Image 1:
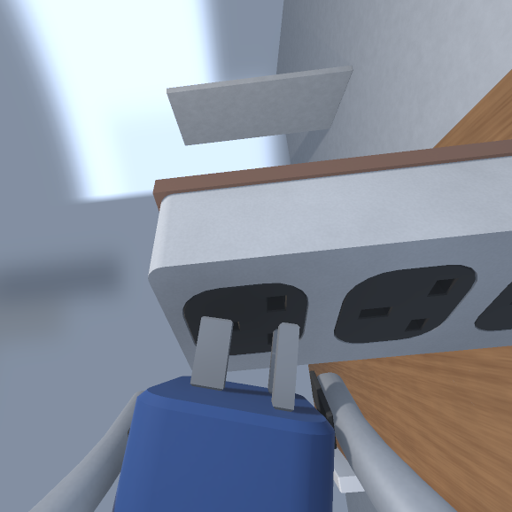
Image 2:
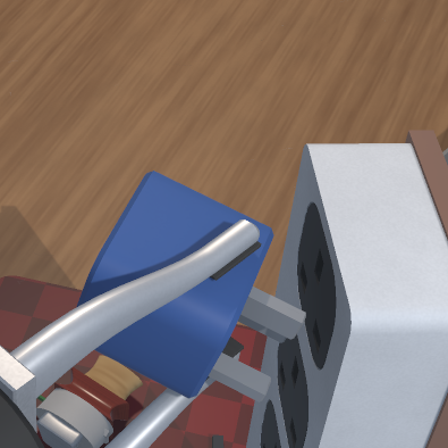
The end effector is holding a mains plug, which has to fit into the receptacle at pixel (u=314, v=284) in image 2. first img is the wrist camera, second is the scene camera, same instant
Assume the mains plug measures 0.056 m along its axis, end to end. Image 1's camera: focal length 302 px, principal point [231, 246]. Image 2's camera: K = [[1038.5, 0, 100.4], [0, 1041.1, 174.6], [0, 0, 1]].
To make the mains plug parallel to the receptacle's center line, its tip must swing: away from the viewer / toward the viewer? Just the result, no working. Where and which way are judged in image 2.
away
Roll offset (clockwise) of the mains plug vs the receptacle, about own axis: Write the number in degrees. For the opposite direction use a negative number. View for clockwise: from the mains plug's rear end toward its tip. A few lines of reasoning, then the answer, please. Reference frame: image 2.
Across its tip, its midline runs from [275, 381] to [303, 305]
Matched to the receptacle, that would run from [276, 380] to [302, 306]
So it's rolled about 2° clockwise
So: 2
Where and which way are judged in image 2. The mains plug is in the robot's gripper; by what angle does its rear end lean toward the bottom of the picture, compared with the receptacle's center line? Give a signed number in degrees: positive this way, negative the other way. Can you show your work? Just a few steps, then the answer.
Tip at [290, 342]
50 mm back along its center line: [125, 259]
If it were straight, that would be at [106, 344]
The difference has a component of 84.9 px toward the top of the picture
At about 3.68 px/mm, that's 84.9 / 3.68 = 23.1 mm
Its rear end leans asin(23.1 / 50) = 28° that way, so its tip points toward the bottom of the picture
So: -28
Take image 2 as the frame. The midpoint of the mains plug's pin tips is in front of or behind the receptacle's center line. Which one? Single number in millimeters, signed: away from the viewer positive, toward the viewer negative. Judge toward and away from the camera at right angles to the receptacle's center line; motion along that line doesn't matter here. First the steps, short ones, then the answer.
Image 2: tip at [290, 342], receptacle at [314, 284]
Image 1: tip at [246, 322], receptacle at [247, 325]
Let g be the gap along the axis, d the offset away from image 2's camera, and s the offset downward in image 2
s ≈ 15.7 mm
In image 2 it looks 7.2 mm out along the axis: 0.97 g + 0.23 d - 0.01 s = 7.2
In image 1 it looks 0.0 mm across the axis (right is positive): 0.78 d + 0.63 s = 0.0
Solving: g = 10.6 mm, d = -12.7 mm
So: -12.7
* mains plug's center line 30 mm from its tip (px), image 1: [230, 458]
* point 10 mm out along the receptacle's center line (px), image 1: [250, 355]
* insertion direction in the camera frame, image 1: [-0.05, -0.72, 0.69]
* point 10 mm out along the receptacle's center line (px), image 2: [280, 285]
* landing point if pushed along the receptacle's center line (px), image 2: [327, 341]
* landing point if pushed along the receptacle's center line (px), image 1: [243, 289]
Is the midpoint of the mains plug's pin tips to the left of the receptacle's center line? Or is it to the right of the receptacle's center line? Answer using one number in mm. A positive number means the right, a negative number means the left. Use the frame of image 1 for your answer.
0.0
